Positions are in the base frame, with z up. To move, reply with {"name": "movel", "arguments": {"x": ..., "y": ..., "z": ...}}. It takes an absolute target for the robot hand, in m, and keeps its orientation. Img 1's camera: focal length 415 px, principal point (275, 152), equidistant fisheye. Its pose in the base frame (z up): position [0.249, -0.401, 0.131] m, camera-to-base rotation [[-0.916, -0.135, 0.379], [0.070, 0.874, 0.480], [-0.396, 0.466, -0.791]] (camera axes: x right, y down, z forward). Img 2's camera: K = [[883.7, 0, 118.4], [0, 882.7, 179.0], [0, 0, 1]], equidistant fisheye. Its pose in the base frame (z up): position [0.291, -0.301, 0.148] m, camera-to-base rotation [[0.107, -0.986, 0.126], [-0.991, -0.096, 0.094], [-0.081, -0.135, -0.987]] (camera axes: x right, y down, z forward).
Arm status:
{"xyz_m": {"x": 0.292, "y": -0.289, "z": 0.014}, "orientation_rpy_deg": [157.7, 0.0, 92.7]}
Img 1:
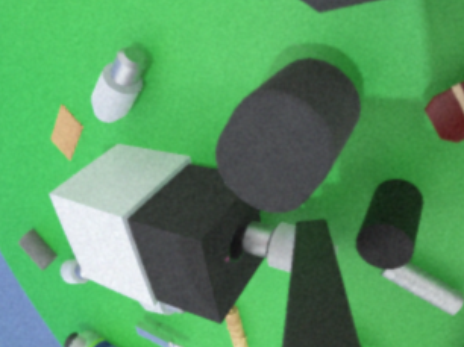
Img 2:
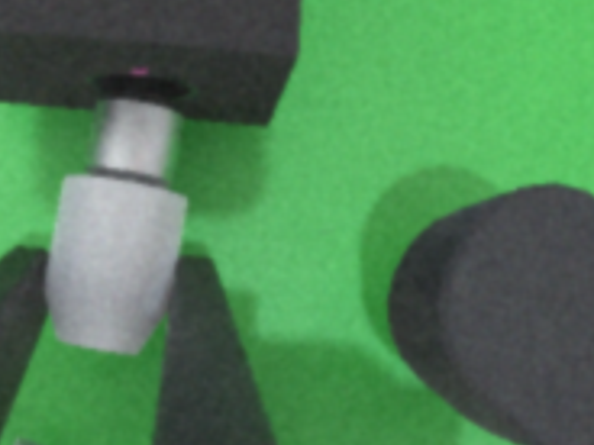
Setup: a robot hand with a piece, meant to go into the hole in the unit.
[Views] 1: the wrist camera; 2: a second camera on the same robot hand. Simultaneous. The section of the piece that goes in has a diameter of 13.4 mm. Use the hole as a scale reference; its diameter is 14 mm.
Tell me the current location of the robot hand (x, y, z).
{"x": 0.292, "y": -0.289, "z": 0.014}
